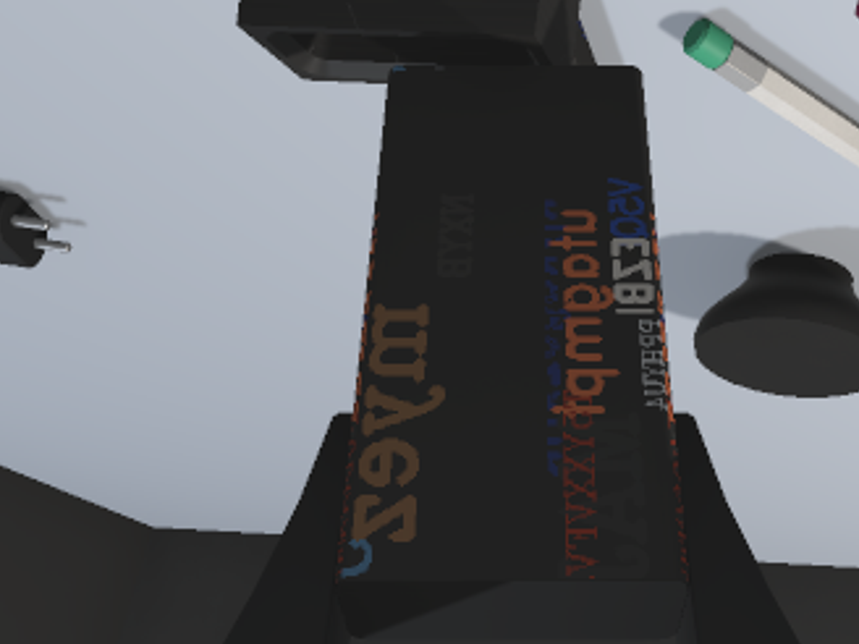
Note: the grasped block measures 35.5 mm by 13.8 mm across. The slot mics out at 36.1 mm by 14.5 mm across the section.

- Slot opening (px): [407, 59]
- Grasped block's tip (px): [515, 104]
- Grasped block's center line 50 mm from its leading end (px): [513, 381]
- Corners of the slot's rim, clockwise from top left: [273, 36], [513, 45], [537, 82], [315, 72]
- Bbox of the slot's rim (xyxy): [273, 36, 537, 82]
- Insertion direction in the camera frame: [0.13, -0.99, 0.02]
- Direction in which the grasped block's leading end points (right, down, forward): [0.00, -0.82, 0.57]
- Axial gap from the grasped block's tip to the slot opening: 5.9 mm
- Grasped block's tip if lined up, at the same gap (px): [402, 99]
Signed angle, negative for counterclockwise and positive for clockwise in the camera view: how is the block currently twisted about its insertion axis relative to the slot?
12°
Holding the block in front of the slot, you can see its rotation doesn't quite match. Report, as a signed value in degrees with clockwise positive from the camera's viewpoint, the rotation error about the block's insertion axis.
+12 degrees
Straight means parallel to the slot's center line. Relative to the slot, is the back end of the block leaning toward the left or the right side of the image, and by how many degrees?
Toward the right side, 3 degrees
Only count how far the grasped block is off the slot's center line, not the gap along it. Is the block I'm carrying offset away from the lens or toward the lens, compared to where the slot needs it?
It's offset toward the lens.
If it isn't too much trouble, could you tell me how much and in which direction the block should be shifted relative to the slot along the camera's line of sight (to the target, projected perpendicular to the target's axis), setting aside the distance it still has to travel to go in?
6.0 mm away from the camera
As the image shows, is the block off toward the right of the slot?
Yes
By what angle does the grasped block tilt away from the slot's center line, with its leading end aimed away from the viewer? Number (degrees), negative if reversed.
34
